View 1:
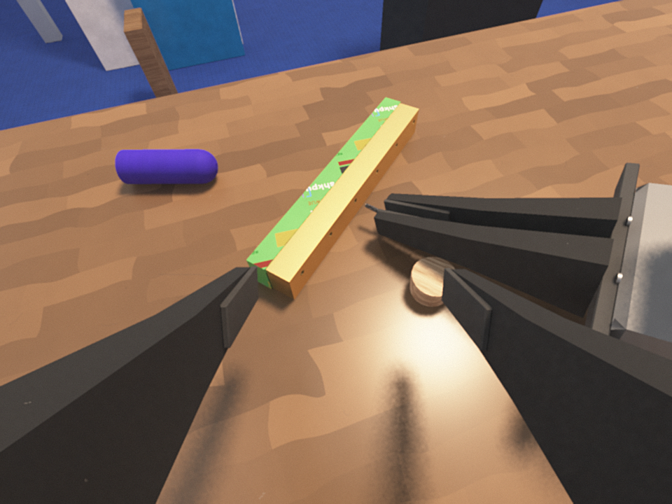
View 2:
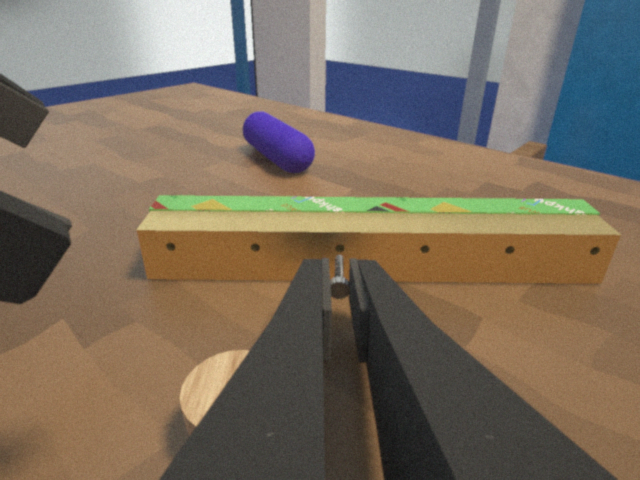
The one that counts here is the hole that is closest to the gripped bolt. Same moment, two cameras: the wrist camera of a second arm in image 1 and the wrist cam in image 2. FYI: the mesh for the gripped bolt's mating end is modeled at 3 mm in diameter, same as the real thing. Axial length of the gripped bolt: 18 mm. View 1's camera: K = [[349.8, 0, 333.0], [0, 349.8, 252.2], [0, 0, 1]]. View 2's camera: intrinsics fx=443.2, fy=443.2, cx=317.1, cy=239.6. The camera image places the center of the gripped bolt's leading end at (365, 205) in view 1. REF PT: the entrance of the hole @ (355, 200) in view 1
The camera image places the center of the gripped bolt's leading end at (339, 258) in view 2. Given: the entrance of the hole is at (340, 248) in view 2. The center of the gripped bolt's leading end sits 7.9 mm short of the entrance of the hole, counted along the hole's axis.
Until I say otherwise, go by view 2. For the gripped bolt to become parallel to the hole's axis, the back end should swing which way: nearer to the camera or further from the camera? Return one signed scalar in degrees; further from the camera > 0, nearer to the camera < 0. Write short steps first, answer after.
If it were straight, the gripped bolt would be seen about 32° from end-on
It's seen about 34° from end-on
Its back end leans 34 - 32 = 2° further from the camera, so its tip points nearer to the camera
So: -2
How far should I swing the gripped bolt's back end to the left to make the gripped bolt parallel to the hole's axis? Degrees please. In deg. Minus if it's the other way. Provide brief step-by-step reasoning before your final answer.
Tip at (339, 258)
10 mm back along its center line: (339, 275)
If it were straight, that would be at (340, 274)
The difference has a component of 1.2 px to the left
At about 3.04 px/mm, that's 1.2 / 3.04 = 0.4 mm
Its back end leans asin(0.4 / 10) = 2° that way, so its tip points to the right
So: -2
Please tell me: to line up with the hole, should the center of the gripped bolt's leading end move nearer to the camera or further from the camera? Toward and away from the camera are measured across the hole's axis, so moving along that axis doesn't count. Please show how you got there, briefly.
View 2: tip at (339, 258), hole at (340, 248)
View 1: tip at (365, 205), hole at (355, 200)
Let g be the gap along the axis, d the offset away from view 2's camera, and s the offset to the right in view 2
s ≈ -0.5 mm
In view 2 it looks 3.4 mm out along the axis: 0.51 g + 0.86 d = 3.4
In view 1 it looks 7.2 mm out along the axis: 0.95 g + 0.26 d + 0.18 s = 7.2
Solving: g = 7.9 mm, d = -0.7 mm
So: further
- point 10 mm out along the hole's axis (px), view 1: (369, 206)
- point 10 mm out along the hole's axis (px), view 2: (341, 263)
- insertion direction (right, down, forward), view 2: [0.01, -0.50, 0.87]
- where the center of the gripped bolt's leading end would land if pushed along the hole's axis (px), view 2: (338, 246)
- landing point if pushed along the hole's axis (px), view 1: (355, 200)
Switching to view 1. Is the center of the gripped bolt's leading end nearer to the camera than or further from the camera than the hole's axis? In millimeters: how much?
nearer, 0.9 mm
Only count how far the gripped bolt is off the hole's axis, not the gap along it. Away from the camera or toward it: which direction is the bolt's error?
Toward the camera.
